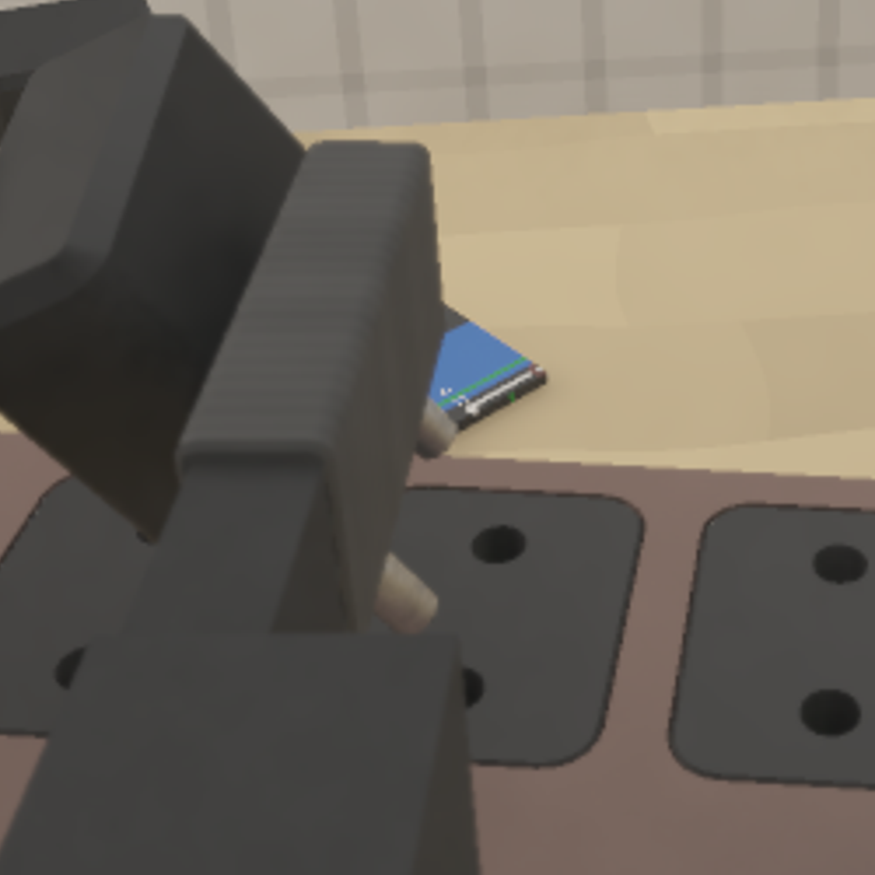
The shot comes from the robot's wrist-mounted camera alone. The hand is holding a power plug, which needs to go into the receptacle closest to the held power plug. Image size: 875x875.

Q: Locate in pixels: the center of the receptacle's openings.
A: (477, 613)

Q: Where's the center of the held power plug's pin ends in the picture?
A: (429, 525)

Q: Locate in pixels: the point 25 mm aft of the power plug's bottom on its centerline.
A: (256, 357)

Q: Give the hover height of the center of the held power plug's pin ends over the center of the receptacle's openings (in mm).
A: 15.4 mm

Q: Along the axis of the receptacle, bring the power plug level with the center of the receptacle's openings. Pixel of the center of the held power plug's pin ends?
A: (442, 654)

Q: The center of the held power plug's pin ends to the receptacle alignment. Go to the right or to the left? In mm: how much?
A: right, 3.6 mm

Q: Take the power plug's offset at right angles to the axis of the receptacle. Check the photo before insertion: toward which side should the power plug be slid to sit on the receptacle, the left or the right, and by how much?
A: The right, 3.6 mm

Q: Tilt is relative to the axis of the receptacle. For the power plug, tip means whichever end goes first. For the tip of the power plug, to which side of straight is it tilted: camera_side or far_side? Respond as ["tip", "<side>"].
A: ["tip", "far_side"]

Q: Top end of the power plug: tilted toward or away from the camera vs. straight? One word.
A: toward

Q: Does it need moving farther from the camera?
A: Yes.

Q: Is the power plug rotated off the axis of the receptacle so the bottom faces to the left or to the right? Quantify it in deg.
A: right, 29.7°

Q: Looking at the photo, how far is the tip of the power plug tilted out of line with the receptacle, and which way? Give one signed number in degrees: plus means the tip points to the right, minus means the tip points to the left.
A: 29.7°

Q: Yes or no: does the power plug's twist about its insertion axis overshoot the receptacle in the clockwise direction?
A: No

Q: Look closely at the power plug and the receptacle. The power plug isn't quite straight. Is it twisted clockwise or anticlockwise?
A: anticlockwise
